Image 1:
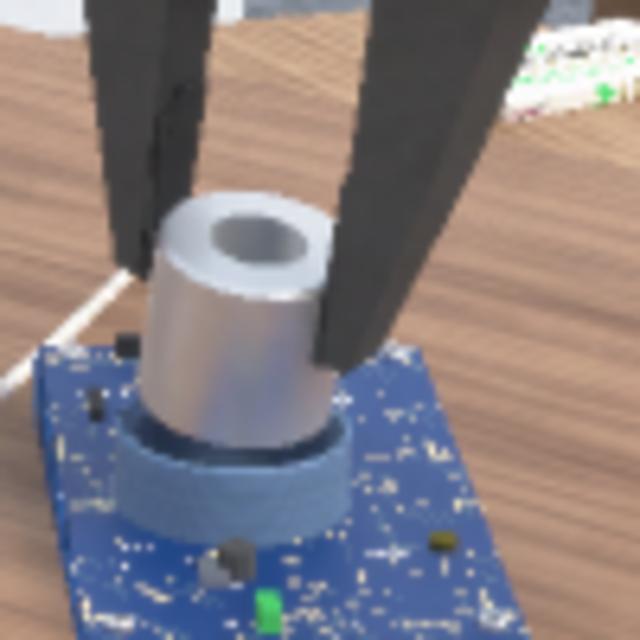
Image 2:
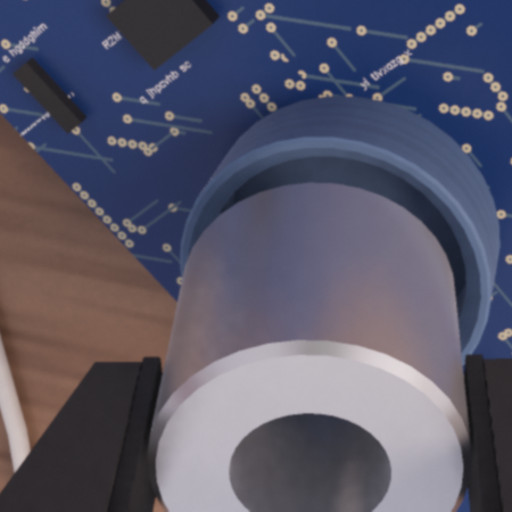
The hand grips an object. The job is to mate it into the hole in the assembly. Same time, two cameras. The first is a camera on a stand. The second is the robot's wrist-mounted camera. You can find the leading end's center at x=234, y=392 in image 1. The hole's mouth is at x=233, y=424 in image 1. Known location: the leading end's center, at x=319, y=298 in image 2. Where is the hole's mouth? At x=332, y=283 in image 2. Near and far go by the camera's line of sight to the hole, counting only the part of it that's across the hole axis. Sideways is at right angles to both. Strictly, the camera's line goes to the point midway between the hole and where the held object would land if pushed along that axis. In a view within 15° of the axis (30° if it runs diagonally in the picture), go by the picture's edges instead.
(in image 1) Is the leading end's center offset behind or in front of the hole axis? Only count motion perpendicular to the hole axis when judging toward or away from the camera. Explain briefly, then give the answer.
Image 1: leading end at x=234, y=392, hole at x=233, y=424
Image 2: leading end at x=319, y=298, hole at x=332, y=283
Let g be the gap along the axis, d the offset away from image 1's camera, and s the offset to the right in image 1
s ≈ -0.1 mm
In image 1 it looks 5.2 mm out along the axis: 0.92 g + 0.39 d = 5.2
In image 2 it looks -0.9 mm across the axis (right is positive): -0.79 d + 0.61 s = -0.9
Solving: g = 5.2 mm, d = 1.1 mm
Answer: Behind

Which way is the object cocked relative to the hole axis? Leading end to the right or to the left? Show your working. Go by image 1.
Leading end at x=234, y=392
20 mm back along its center line: x=250, y=290
If it were straight, that would be at x=239, y=279
The difference has a component of 11.7 px to the right
At about 6.12 px/mm, that's 11.7 / 6.12 = 1.9 mm
Its back end leans asin(1.9 / 20) = 5° that way, so its leading end points to the left
Answer: Left

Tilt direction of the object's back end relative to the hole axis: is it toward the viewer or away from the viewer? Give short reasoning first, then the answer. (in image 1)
If it were straight, the object would be seen about 68° from end-on
It's seen about 58° from end-on
Its back end leans 68 - 58 = 10° toward the viewer, so its leading end points away from the viewer
Answer: Toward
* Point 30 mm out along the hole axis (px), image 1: x=241, y=254
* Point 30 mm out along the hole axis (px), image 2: x=274, y=428
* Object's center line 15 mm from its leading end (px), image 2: x=315, y=380
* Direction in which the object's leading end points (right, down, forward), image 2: [-0.04, -0.54, 0.84]
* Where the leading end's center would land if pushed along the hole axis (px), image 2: x=327, y=277
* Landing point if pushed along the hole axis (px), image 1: x=233, y=421
